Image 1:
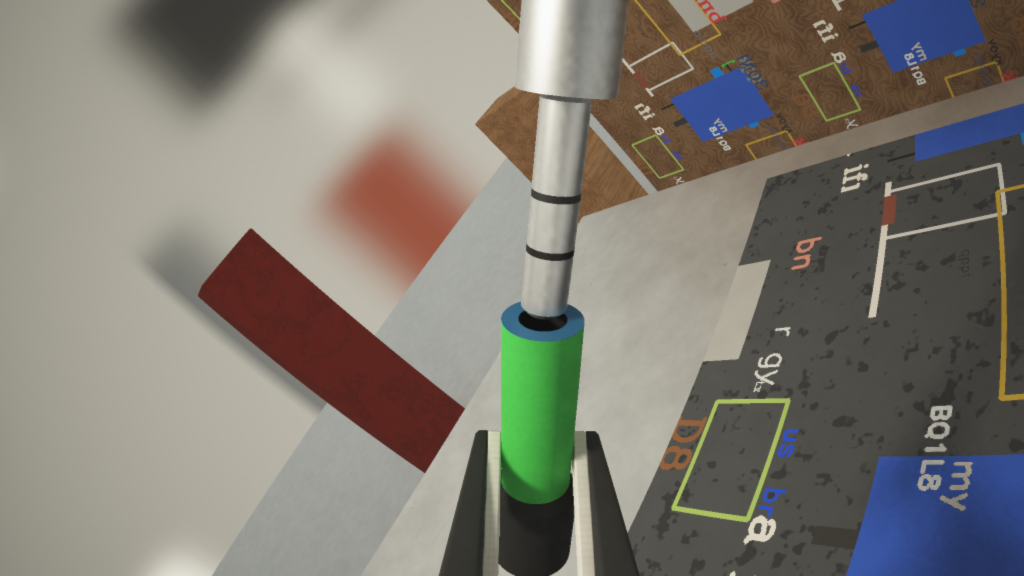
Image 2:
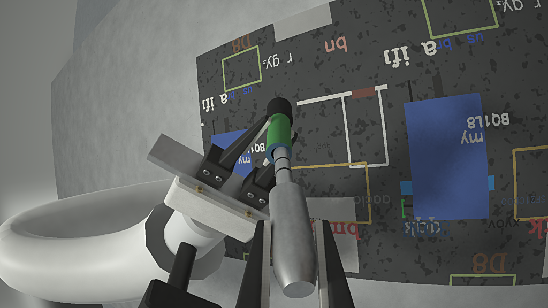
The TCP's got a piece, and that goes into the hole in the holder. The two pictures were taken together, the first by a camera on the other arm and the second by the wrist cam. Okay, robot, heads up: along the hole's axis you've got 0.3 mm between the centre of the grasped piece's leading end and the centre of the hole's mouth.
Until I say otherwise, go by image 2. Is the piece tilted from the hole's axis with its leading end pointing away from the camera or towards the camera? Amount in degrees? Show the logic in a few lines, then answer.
If it were straight, the piece would be seen about 30° from end-on
It's seen about 31° from end-on
Its back end leans 31 - 30 = 1° away from the camera, so its leading end points towards the camera
=> towards, 1°
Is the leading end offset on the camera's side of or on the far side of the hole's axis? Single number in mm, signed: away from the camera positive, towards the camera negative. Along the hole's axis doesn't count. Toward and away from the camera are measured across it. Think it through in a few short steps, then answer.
Image 2: leading end at (280, 152), hole at (278, 154)
Image 1: leading end at (543, 311), hole at (542, 319)
Let g be the gap along the axis, d the offset away from image 2's camera, and s the offset to the right in image 2
s ≈ 0.9 mm
In image 2 it looks -0.9 mm out along the axis: 0.51 g + 0.86 d - 0.01 s = -0.9
In image 1 it looks 1.0 mm out along the axis: 0.86 g - 0.41 d + 0.29 s = 1.0
Solving: g = 0.3 mm, d = -1.2 mm
=> -1.2
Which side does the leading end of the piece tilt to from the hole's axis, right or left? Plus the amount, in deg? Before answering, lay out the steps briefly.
Leading end at (280, 152)
50 mm back along its center line: (292, 239)
If it were straight, that would be at (280, 238)
The difference has a component of 11.6 px right
At about 3.39 px/mm, that's 11.6 / 3.39 = 3.4 mm
Its back end leans asin(3.4 / 50) = 4° that way, so its leading end points left
=> left, 4°
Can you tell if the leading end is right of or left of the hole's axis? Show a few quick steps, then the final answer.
Leading end at (280, 152), hole at (278, 154)
Gap along the axis ≈ 0.3 mm
Pushed straight in, it lands at (280, 151)
Its miss has a component of 2.1 px right
Scale that way ≈ 2.34 px/mm
Offset = 2.1 / 2.34 = 0.9 mm
=> right
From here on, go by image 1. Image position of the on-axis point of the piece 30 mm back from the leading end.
(566, 91)
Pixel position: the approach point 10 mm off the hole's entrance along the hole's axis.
(545, 251)
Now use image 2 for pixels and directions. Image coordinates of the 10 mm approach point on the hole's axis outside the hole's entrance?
(278, 166)
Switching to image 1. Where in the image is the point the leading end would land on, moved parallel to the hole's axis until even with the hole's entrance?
(543, 313)
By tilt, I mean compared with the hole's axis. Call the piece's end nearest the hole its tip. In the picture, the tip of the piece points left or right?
left
